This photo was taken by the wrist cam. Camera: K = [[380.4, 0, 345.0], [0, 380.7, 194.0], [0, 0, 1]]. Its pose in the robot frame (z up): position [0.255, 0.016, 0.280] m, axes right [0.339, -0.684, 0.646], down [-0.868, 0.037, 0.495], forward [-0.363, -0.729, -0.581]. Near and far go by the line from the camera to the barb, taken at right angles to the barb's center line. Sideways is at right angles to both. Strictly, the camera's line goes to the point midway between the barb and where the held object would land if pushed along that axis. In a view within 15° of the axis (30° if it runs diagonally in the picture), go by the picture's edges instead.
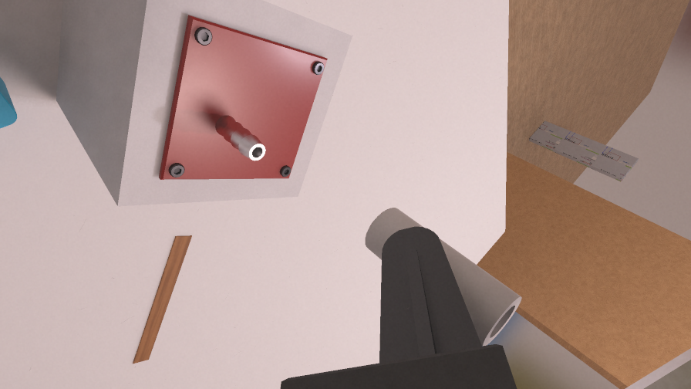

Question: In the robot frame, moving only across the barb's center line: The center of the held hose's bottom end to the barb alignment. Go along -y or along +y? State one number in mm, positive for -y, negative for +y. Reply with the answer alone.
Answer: -5.1
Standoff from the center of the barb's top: 65.5 mm
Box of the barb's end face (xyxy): [249, 143, 265, 160]
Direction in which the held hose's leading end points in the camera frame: [-0.65, -0.50, 0.58]
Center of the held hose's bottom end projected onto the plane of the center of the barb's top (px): (271, 141)
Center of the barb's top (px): (257, 152)

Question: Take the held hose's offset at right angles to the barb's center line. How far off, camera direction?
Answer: 1.9 mm too far from the camera.

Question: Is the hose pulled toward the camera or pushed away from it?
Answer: pushed
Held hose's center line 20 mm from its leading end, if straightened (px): (432, 267)

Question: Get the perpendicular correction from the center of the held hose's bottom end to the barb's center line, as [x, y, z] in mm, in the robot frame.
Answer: [-5.2, 5.1, 0.0]
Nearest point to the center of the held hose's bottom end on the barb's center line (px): (366, 244)
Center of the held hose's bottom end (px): (382, 228)

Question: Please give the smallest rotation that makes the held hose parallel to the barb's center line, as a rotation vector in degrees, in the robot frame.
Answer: [0, 0, 0]
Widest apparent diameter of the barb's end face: 19 px
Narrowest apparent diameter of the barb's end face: 14 px
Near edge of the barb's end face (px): (251, 147)
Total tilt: 0°
